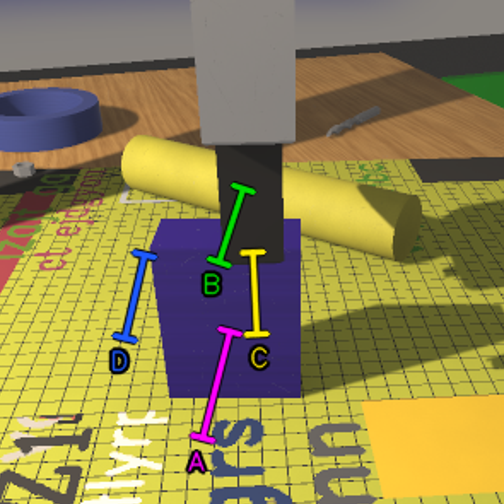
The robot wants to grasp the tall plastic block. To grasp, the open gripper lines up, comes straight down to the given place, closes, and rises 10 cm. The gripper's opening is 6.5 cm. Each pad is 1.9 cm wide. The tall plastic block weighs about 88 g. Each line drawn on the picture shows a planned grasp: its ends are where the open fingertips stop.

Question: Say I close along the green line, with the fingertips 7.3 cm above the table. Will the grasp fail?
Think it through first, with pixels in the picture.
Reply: Open fingertips: (219, 262) and (243, 188)
Way in: clear.
Between the pads: nothing. They close 0.5 cm short of it.
Answer: Yes.
